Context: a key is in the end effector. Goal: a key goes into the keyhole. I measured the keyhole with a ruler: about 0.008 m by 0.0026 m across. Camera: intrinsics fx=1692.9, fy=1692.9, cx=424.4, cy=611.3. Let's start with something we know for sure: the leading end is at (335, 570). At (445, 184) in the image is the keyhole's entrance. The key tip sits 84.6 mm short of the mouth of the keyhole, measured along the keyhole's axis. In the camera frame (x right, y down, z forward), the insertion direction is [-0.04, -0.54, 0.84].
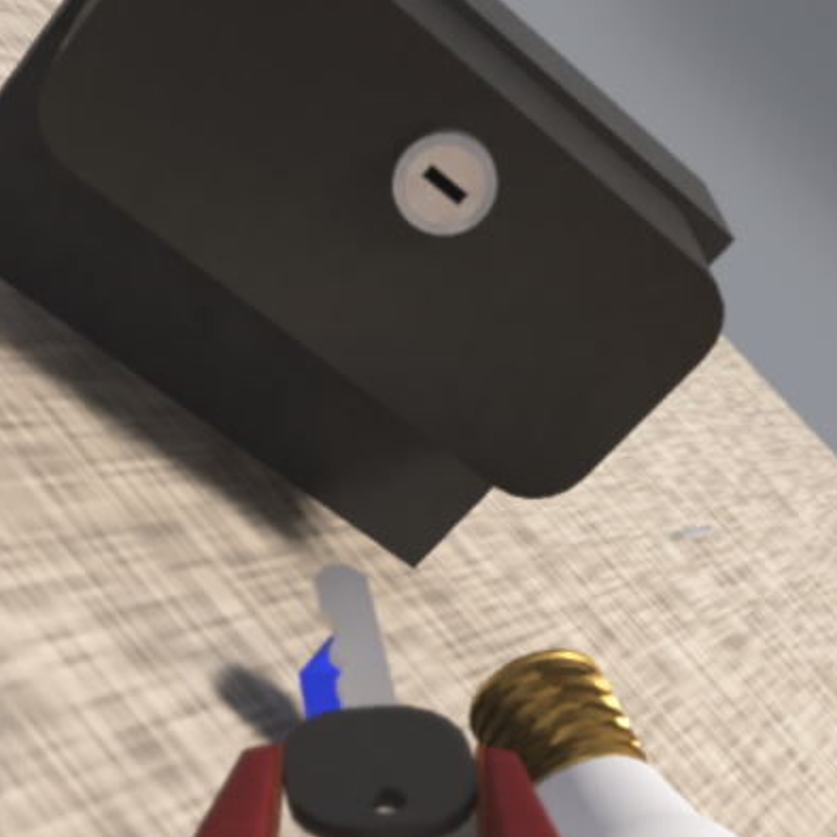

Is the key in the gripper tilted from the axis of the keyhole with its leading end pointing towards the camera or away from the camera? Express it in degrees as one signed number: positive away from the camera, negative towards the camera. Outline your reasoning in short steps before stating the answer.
If it were straight, the key would be seen about 32° from end-on
It's seen about 33° from end-on
Its back end leans 33 - 32 = 1° away from the camera, so its leading end points towards the camera
=> -1

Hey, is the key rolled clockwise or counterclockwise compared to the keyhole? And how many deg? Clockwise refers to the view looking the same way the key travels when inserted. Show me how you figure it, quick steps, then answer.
Across its leading end, its midline runs from (326, 570) to (343, 569)
Matched to the keyhole, that would run from (328, 566) to (341, 574)
So it's rolled about 39° counterclockwise
=> 39° counterclockwise

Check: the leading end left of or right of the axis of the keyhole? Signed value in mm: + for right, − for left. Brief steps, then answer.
Leading end at (335, 570), keyhole at (445, 184)
Gap along the axis ≈ 84.6 mm
Pushed straight in, it lands at (337, 309)
Its miss has a component of 115.9 px left
Scale that way ≈ 6.0 px/mm
Offset = 115.9 / 6.0 = 19.3 mm
=> -19.3

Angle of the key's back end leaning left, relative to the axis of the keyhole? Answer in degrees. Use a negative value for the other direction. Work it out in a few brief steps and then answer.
Leading end at (335, 570)
50 mm back along its center line: (390, 824)
If it were straight, that would be at (333, 823)
The difference has a component of 56.0 px right
At about 9.66 px/mm, that's 56.0 / 9.66 = 5.8 mm
Its back end leans asin(5.8 / 50) = 7° that way, so its leading end points left
=> -7

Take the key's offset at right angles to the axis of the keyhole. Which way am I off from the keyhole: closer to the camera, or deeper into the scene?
Deeper into the scene.

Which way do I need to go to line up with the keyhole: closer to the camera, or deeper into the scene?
Closer to the camera.
